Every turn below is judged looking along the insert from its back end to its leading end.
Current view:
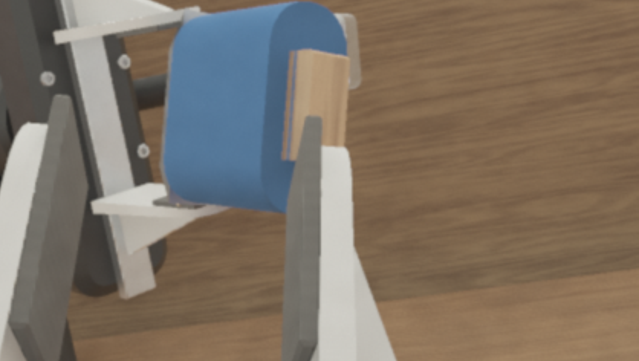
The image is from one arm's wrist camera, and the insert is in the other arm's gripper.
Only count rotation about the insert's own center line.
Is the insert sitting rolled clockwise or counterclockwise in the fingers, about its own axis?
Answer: Counterclockwise
